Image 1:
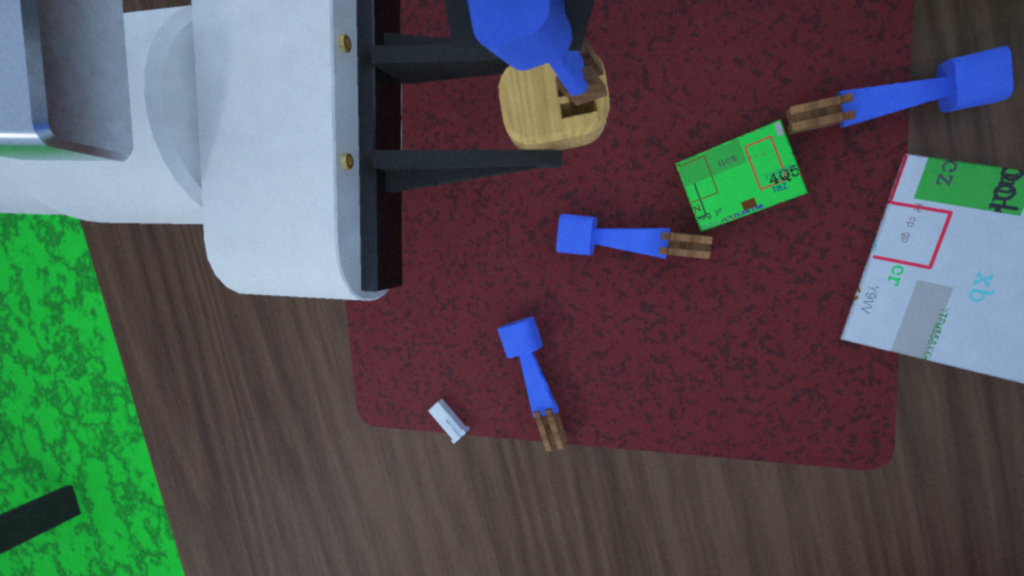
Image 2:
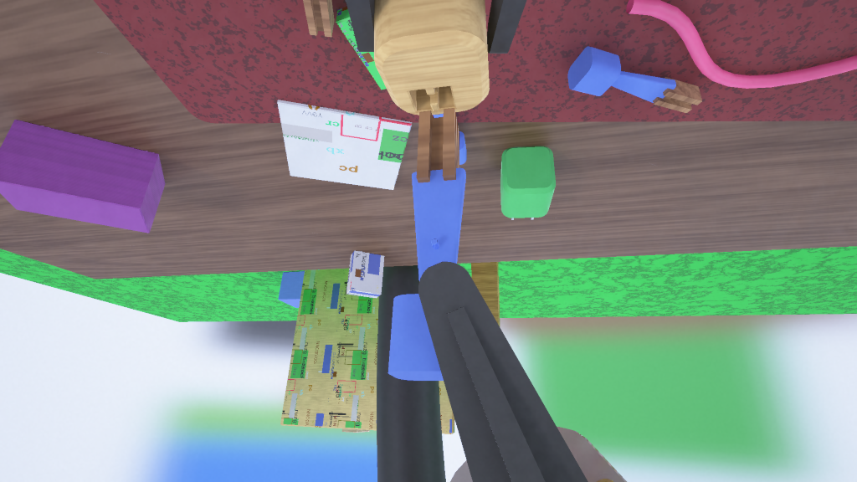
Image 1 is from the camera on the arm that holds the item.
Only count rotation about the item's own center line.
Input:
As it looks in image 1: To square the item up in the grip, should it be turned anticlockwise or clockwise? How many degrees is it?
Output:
13° clockwise
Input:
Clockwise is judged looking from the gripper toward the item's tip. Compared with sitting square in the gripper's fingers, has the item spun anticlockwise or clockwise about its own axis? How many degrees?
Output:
13° anticlockwise
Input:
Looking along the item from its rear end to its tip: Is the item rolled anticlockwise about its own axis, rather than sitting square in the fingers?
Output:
yes
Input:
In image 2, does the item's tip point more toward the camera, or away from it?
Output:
away
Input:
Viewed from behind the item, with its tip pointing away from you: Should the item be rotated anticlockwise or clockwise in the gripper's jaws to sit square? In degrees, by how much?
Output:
13° clockwise
